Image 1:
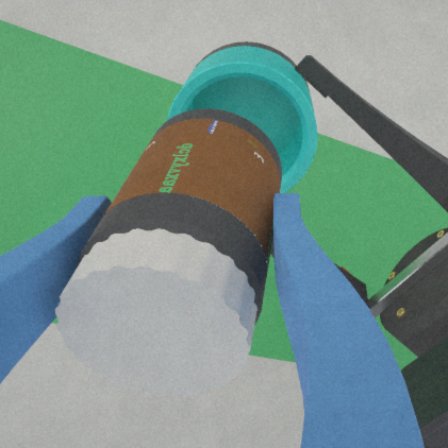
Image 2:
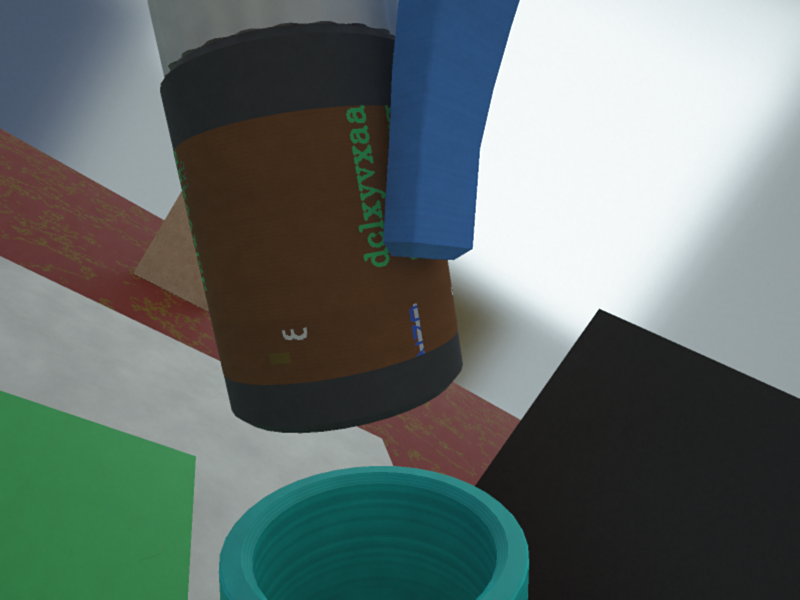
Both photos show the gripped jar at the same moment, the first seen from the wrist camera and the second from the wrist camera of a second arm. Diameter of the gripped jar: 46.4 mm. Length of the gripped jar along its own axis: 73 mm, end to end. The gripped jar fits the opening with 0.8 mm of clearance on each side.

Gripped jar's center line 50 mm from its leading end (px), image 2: (304, 135)
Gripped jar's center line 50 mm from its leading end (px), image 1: (179, 267)
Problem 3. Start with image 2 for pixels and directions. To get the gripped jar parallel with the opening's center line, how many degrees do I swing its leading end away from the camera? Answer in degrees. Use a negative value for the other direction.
-1
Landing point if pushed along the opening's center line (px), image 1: (223, 138)
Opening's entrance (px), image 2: (375, 532)
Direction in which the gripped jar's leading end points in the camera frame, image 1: [0.08, -0.56, 0.82]
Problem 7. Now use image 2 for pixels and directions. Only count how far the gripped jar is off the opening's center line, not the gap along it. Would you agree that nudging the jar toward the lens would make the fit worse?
No
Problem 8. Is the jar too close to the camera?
No.
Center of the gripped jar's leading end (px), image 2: (350, 387)
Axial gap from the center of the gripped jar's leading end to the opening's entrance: 28.4 mm
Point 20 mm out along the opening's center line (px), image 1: (238, 157)
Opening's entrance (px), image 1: (242, 138)
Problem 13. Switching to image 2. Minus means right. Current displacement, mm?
4.7 mm
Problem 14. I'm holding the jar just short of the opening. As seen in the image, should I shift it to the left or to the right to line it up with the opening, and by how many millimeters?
To the right, 4.7 mm
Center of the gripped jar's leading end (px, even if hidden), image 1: (215, 167)
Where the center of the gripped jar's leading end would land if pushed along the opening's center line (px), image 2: (352, 517)
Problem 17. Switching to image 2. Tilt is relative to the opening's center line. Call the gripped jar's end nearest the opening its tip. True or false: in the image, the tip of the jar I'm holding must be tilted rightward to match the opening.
False
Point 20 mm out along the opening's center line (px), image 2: (374, 437)
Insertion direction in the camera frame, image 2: [0.00, 0.99, 0.13]
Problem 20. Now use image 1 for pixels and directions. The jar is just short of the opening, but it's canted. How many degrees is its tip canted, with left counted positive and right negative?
-3°
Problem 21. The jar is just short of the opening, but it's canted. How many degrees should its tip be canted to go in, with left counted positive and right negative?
+3°
